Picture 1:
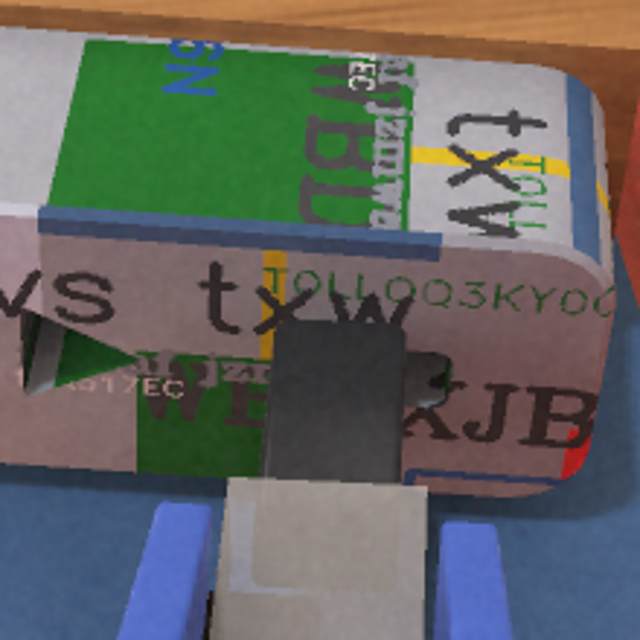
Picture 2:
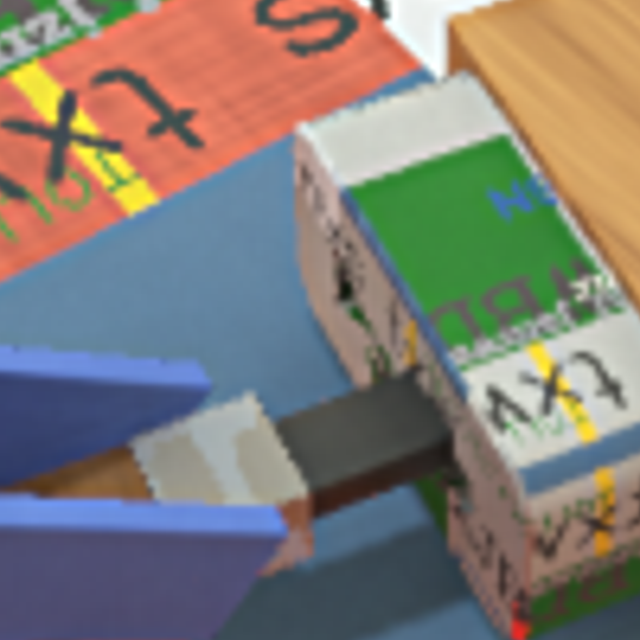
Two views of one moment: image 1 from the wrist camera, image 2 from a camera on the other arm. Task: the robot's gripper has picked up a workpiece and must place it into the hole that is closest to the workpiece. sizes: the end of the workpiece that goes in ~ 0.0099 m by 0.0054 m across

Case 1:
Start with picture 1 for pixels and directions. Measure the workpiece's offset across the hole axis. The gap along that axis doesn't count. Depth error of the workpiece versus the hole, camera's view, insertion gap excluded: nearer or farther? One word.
nearer
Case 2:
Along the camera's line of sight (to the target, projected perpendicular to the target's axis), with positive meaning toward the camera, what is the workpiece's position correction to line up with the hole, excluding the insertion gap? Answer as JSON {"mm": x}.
{"mm": -3.7}
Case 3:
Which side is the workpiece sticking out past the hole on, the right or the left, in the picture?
left
